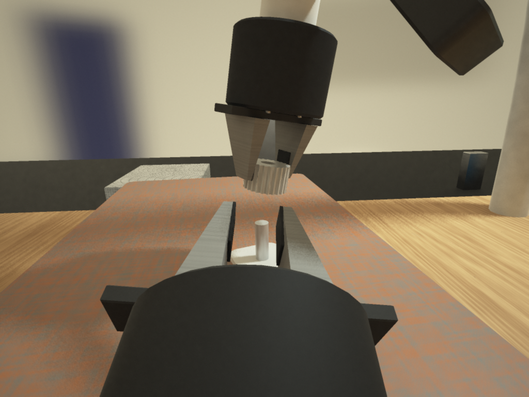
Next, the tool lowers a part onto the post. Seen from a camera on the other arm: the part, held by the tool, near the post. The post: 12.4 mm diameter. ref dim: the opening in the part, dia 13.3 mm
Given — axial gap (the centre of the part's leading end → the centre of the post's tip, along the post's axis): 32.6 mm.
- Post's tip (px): (261, 222)
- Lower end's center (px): (264, 188)
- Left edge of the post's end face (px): (254, 222)
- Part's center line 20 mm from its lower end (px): (267, 165)
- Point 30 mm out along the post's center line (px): (261, 190)
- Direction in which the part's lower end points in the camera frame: [-0.15, 0.95, 0.28]
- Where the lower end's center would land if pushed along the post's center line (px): (265, 223)
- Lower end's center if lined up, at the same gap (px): (261, 187)
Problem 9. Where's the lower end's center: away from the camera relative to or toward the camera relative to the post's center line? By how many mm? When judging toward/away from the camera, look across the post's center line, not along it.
Hard to tell from this view: somewhere between 6 mm toward and 4 mm away. I'd look again from closer, or from another side.
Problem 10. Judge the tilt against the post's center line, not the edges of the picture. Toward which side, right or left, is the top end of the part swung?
right
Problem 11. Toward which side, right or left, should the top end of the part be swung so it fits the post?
left
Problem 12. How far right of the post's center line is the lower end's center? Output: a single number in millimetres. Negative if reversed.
3
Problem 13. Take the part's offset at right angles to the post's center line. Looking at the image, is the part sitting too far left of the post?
No
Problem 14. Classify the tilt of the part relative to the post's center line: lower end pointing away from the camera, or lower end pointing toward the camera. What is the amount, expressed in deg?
Toward, 1.4 degrees
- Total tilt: 9.3 degrees
